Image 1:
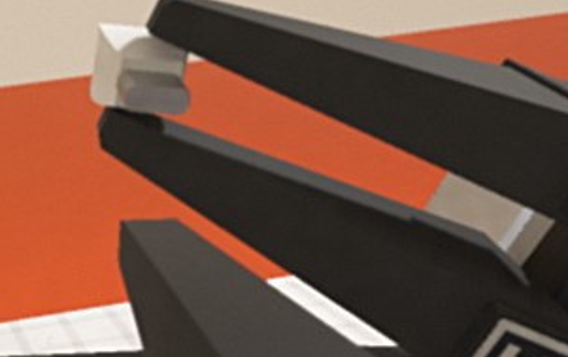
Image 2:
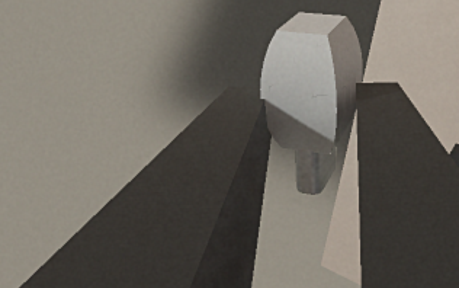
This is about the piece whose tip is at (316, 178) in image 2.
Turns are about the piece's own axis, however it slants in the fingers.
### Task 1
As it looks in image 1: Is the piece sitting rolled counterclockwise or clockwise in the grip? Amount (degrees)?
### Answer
17° counterclockwise
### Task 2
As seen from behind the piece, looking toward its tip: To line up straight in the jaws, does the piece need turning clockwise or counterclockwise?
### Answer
counterclockwise
